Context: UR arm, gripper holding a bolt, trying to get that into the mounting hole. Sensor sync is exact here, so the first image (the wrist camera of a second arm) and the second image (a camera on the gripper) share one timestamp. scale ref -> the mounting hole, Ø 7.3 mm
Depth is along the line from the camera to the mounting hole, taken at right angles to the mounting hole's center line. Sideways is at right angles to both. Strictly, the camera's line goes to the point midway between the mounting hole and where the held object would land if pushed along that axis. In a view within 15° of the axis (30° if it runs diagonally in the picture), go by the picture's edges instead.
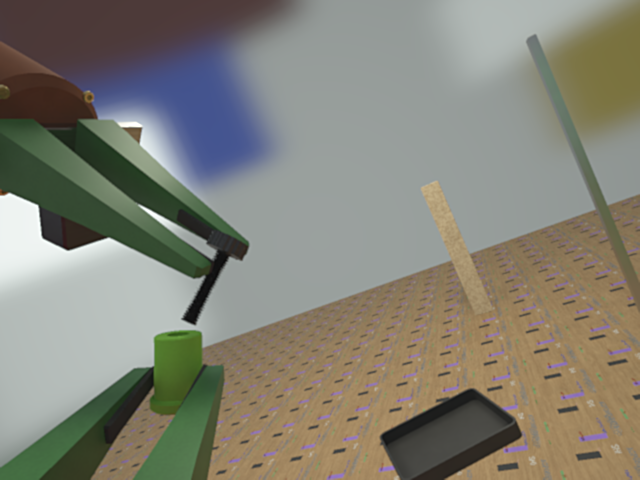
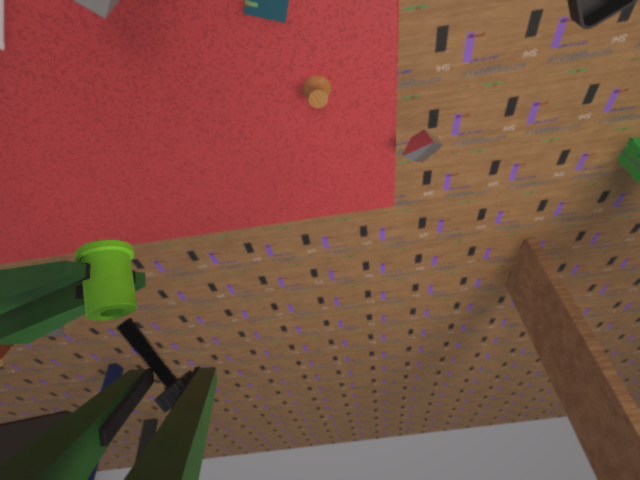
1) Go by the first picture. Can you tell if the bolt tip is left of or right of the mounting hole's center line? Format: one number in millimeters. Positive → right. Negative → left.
3.3
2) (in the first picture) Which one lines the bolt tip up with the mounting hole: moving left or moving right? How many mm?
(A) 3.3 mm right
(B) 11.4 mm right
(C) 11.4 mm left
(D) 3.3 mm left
D
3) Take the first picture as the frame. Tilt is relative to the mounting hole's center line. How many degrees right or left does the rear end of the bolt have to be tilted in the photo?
28° left.
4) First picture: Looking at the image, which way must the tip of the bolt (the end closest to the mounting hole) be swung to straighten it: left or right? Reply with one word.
right
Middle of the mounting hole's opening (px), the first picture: [178, 334]
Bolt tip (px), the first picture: [188, 322]
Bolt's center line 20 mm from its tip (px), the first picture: [215, 270]
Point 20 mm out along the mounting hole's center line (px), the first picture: [177, 276]
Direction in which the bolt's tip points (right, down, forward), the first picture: [-0.40, 0.89, -0.23]
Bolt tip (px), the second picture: [123, 322]
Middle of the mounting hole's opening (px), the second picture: [112, 312]
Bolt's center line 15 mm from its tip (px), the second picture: [150, 356]
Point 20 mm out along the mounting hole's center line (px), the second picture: [119, 371]
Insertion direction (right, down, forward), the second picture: [-0.32, -0.88, 0.36]
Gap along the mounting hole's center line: 3.9 mm
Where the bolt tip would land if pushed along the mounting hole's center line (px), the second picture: [122, 312]
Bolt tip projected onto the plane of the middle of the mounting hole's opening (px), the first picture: [188, 333]
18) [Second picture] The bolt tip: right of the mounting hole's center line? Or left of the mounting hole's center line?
Right
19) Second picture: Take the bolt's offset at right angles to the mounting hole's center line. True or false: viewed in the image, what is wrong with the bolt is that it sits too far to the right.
True
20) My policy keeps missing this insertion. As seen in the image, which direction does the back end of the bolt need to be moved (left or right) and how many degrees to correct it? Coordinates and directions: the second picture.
Left, 27 degrees
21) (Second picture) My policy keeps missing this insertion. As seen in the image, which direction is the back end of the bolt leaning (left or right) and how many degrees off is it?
Right, 27 degrees
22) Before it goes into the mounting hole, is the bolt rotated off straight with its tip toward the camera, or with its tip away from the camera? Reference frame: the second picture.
It's rotated with its tip toward the camera.
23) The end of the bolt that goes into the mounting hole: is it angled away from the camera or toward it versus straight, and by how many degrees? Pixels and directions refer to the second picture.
Toward the camera, 8°
